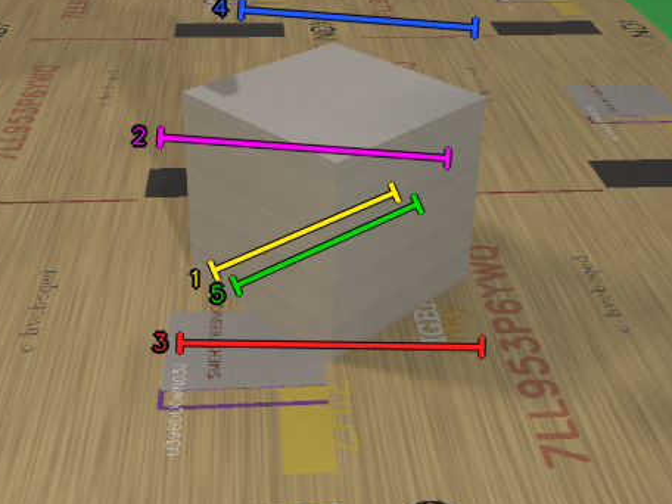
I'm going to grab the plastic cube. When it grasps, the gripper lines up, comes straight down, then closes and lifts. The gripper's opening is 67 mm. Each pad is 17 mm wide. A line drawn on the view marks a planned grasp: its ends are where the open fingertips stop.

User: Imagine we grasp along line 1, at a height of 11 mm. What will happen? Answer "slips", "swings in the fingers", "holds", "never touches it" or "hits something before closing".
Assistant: holds
